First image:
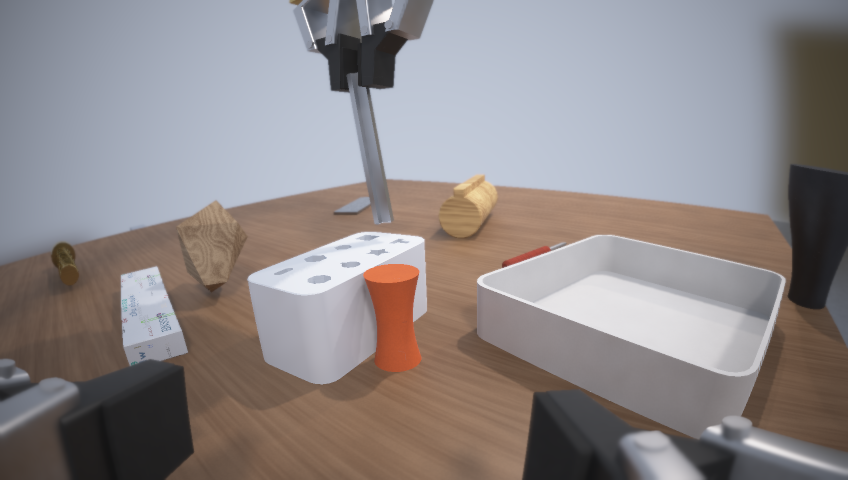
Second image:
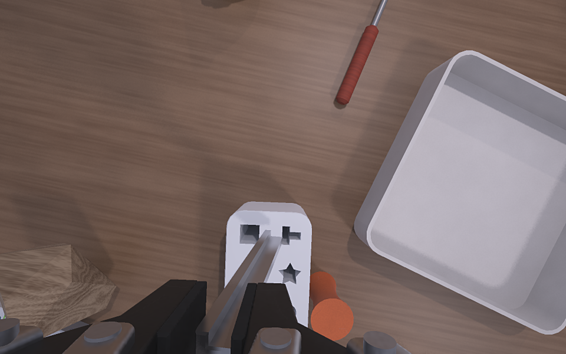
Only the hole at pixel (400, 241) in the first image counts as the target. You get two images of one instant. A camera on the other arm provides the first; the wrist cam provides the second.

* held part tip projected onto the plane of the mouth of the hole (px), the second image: (274, 234)
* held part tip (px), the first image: (386, 222)

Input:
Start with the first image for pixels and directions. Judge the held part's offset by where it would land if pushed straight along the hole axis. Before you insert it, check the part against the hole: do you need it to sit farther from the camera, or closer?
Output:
Closer

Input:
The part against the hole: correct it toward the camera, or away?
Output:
toward the camera

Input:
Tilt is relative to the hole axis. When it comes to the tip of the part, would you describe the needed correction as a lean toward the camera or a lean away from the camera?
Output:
Away
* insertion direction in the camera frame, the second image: [-0.01, -0.03, 1.00]
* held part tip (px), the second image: (273, 238)
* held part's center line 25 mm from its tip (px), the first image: (377, 178)
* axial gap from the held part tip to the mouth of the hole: 10.1 mm
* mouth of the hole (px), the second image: (291, 235)
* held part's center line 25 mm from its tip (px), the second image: (265, 255)
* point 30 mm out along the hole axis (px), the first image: (397, 187)
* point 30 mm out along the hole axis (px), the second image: (293, 252)
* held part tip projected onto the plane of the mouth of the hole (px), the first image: (387, 239)

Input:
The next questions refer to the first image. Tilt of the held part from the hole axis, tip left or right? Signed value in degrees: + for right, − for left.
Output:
7

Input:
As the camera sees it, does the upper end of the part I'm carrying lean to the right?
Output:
No

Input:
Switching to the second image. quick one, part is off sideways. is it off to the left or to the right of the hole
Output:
to the left

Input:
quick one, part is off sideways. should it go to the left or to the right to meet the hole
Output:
to the right

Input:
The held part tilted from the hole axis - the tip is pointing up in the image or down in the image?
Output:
up

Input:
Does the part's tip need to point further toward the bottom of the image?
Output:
Yes
